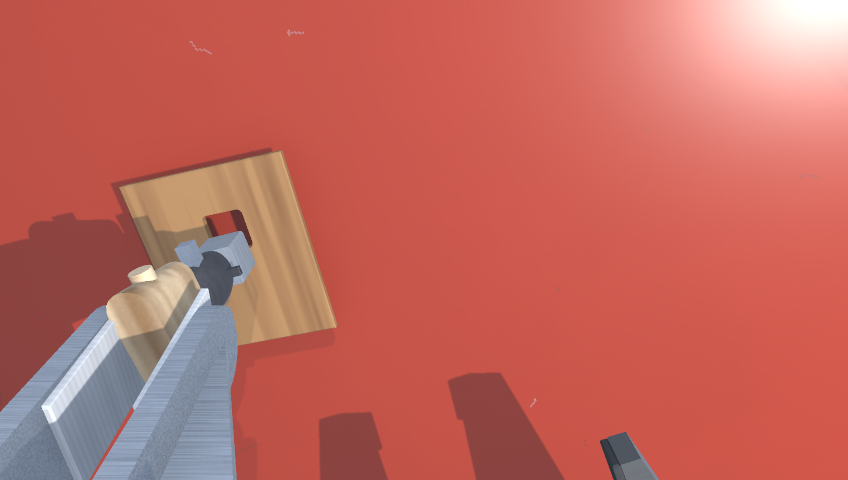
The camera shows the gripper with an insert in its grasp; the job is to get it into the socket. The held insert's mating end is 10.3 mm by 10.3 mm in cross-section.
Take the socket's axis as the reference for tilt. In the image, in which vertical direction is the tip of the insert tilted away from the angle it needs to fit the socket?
Up
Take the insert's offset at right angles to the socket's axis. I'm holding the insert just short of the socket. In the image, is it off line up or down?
down
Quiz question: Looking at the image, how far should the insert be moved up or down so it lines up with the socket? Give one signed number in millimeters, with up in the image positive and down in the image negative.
+1.7 mm
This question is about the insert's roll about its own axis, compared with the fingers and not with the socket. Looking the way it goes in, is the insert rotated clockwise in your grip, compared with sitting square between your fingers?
No
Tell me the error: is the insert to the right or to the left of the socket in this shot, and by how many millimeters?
To the right, 4.3 millimeters
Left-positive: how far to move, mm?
4.3 mm
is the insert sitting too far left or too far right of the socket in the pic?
too far right
